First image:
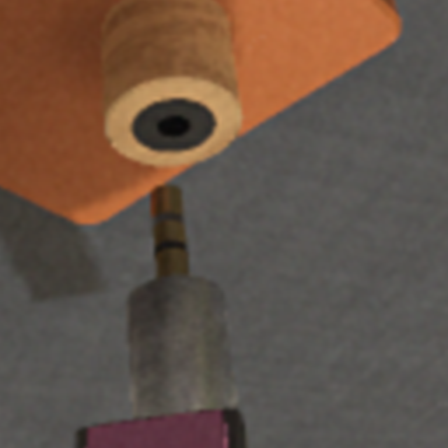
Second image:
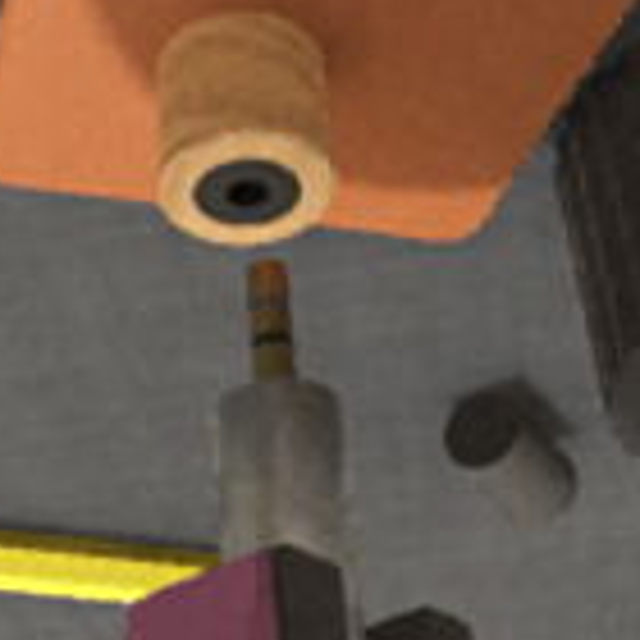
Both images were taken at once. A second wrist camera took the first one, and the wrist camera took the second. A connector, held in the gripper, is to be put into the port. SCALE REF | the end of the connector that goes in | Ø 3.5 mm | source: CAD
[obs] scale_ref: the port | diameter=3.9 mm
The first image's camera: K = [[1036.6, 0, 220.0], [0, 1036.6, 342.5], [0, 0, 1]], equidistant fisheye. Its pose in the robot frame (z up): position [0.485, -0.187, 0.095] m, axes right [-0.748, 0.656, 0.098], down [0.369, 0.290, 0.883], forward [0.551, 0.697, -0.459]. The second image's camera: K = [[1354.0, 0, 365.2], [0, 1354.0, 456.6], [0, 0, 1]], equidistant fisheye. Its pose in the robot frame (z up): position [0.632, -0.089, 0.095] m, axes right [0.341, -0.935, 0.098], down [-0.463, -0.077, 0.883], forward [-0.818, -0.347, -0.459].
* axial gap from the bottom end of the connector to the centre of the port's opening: 8.7 mm
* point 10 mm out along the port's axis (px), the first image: (180, 197)
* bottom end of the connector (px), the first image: (165, 189)
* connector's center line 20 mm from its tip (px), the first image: (180, 353)
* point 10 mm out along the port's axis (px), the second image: (253, 286)

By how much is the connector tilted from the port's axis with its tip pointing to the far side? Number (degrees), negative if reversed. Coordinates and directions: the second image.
0
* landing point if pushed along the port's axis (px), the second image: (260, 185)

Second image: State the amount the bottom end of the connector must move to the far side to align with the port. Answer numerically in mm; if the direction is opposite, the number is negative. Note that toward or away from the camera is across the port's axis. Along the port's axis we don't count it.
0.9

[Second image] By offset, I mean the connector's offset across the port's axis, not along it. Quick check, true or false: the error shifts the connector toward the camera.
True
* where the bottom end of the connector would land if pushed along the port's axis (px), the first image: (160, 128)
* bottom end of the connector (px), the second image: (266, 265)
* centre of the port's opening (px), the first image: (173, 126)
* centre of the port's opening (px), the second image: (247, 193)
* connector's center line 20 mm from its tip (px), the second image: (282, 479)
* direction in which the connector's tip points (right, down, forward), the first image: [-0.10, -0.88, 0.46]
